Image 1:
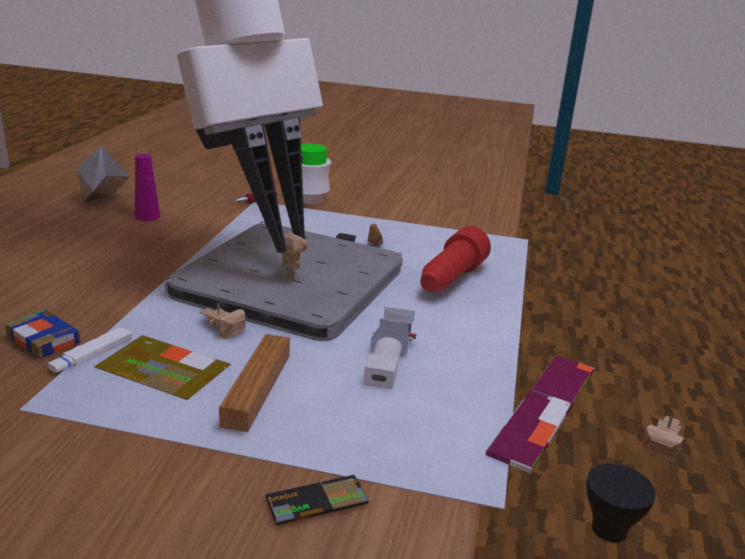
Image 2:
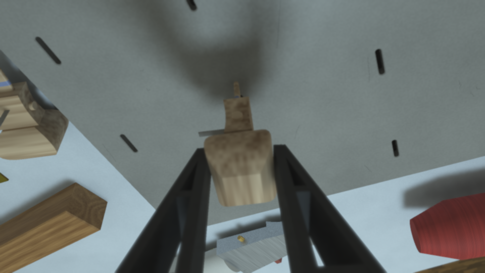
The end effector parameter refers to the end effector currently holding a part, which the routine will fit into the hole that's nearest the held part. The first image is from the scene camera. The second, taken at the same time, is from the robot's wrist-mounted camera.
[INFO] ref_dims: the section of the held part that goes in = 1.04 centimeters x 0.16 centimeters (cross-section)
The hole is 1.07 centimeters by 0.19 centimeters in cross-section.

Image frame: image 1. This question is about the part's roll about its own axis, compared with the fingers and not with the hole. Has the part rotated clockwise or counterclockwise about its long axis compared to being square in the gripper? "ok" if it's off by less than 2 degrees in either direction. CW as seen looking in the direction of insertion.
Counterclockwise
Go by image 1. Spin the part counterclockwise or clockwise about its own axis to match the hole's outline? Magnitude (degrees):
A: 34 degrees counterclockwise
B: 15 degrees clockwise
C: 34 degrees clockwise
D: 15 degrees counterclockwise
D
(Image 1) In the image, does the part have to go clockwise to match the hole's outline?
No.
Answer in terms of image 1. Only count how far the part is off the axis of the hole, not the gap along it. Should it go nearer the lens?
Yes
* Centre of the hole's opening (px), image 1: (296, 281)
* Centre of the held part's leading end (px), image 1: (290, 279)
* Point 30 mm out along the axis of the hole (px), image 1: (297, 251)
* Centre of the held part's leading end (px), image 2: (237, 92)
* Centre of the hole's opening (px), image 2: (244, 106)
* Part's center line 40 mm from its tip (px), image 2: (243, 184)
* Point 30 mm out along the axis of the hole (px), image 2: (248, 170)
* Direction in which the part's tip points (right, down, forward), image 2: [-0.05, -0.71, 0.71]
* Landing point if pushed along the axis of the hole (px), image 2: (237, 92)
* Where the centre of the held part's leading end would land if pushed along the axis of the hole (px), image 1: (290, 279)
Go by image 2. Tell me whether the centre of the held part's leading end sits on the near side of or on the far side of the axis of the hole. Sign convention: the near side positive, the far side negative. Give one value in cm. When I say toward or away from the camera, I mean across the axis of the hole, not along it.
0.67
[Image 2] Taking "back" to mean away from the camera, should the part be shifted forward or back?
back
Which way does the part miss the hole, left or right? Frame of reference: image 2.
left
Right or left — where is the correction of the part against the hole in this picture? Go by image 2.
Right
